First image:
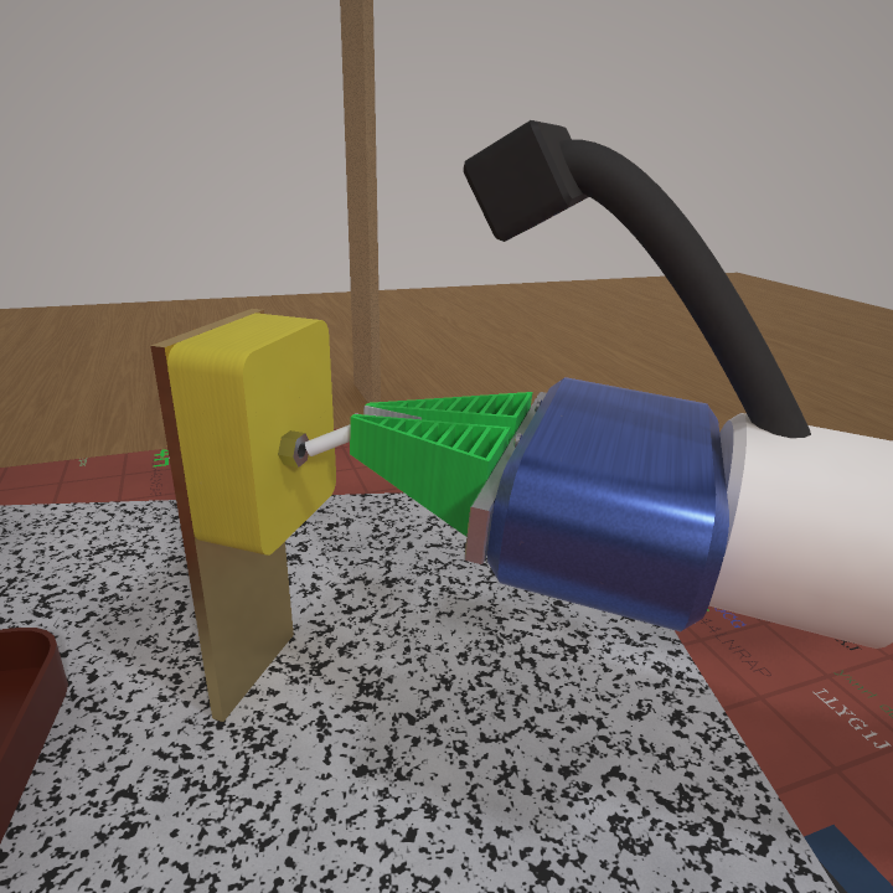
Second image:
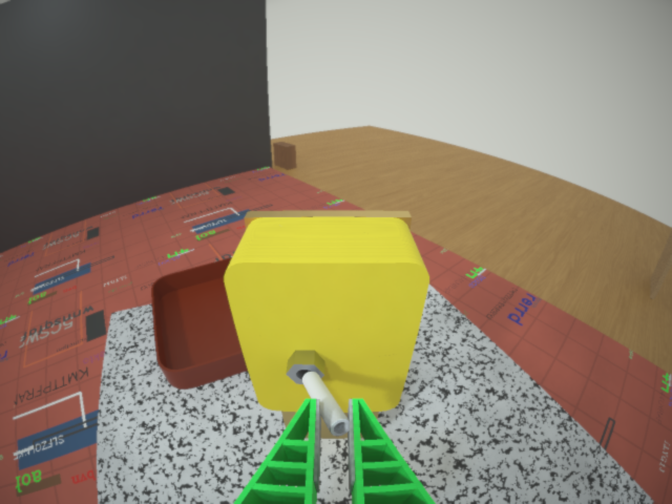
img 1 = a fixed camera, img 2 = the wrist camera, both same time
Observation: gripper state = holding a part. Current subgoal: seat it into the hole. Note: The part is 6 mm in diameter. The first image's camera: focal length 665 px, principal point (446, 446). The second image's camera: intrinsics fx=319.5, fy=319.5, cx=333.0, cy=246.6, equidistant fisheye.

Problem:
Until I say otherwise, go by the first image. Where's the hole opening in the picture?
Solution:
(302, 450)
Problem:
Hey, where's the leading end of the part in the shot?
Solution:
(308, 449)
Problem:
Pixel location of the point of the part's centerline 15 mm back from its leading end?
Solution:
(344, 435)
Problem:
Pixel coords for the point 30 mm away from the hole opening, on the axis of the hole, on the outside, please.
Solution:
(374, 462)
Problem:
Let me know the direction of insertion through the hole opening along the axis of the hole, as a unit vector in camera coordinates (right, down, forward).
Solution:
[-0.95, -0.15, 0.27]
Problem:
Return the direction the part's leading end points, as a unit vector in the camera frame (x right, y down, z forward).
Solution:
[-0.93, 0.35, 0.11]
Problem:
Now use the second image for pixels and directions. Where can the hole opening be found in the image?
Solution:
(305, 374)
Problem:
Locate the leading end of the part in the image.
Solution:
(310, 379)
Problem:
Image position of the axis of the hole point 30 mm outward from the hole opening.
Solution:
(299, 453)
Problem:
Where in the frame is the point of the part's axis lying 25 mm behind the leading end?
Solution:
(335, 419)
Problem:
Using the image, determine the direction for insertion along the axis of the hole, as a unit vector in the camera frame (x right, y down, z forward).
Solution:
[0.00, -0.51, 0.86]
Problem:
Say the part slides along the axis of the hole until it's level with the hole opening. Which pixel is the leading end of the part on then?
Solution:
(311, 375)
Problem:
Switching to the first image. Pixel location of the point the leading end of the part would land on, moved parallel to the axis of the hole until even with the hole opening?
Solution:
(304, 448)
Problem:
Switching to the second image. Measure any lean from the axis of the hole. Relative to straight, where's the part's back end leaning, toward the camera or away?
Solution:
It's leaning toward the camera.
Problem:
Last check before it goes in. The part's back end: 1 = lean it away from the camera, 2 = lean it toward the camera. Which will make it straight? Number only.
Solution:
1
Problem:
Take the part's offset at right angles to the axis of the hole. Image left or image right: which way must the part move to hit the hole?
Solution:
Image left
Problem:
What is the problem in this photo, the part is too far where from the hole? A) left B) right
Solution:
B
